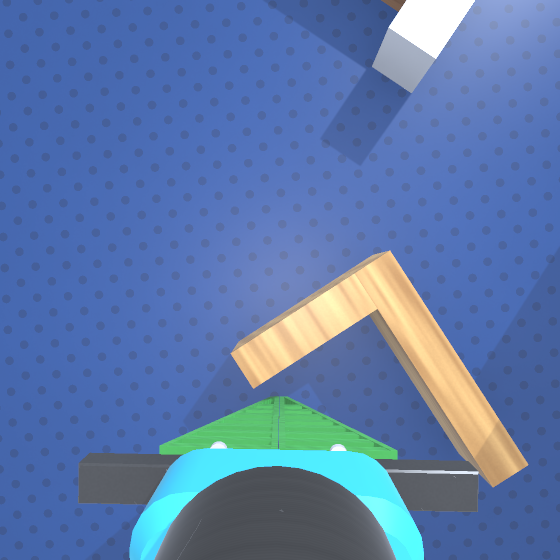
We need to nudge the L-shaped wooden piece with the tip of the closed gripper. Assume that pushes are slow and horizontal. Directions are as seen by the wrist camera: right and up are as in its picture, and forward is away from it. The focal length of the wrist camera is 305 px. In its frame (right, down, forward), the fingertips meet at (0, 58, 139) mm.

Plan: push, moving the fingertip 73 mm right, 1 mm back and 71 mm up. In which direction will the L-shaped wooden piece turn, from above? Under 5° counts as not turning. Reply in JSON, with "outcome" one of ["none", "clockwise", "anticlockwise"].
{"outcome": "clockwise"}

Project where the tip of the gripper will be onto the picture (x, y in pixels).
(439, 251)

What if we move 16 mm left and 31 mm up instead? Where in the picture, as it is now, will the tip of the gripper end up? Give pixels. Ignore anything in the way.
(244, 340)

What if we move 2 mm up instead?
(279, 403)

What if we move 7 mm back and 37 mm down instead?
(279, 501)

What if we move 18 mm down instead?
(279, 446)
